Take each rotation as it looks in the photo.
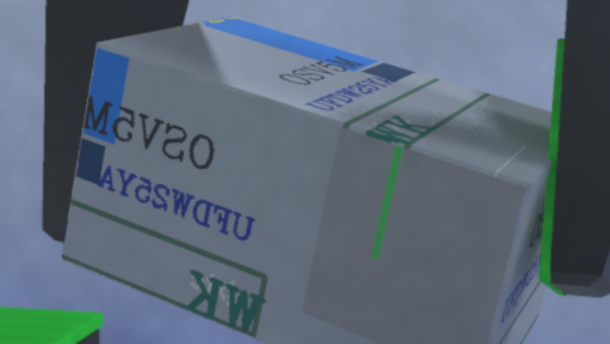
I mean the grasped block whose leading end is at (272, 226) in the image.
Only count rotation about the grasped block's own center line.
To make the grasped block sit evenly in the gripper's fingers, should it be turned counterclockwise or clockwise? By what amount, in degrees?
15 degrees counterclockwise
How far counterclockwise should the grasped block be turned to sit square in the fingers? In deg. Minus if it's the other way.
15
